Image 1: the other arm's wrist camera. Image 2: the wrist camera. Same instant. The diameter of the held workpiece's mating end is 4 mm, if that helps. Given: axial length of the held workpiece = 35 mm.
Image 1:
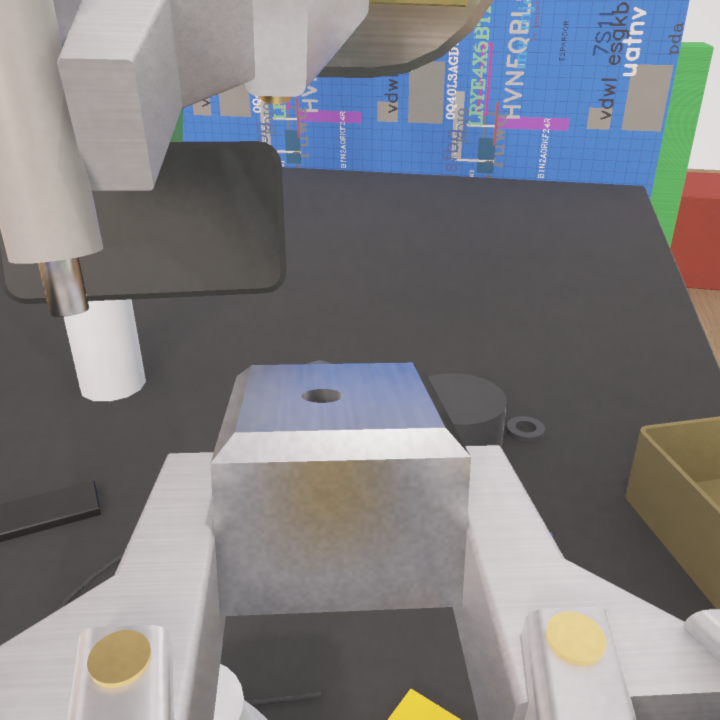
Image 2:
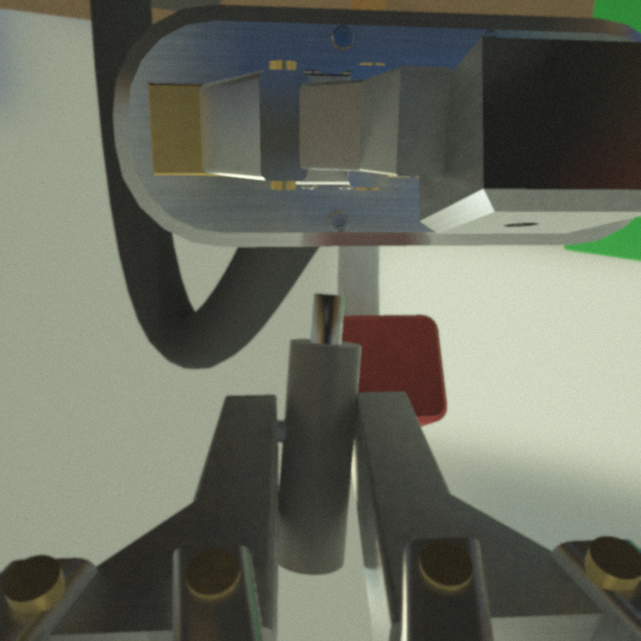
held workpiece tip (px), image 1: (70, 312)
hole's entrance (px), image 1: (322, 395)
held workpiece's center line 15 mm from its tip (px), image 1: (37, 166)
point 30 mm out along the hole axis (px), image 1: (319, 104)
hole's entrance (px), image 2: (521, 224)
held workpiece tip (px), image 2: (329, 294)
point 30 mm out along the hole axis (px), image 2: (522, 444)
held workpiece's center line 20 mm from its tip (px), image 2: (317, 448)
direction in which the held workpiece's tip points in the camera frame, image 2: [0.07, -1.00, -0.06]
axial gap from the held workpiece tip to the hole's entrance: 9.1 mm
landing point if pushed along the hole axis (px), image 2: (328, 222)
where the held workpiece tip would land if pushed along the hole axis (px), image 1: (79, 392)
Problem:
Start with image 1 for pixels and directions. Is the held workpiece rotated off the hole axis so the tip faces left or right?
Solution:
right
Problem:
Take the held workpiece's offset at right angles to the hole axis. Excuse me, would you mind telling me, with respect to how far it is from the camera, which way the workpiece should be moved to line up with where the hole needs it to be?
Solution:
Nearer the camera
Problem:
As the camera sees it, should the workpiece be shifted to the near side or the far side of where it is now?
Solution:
the near side
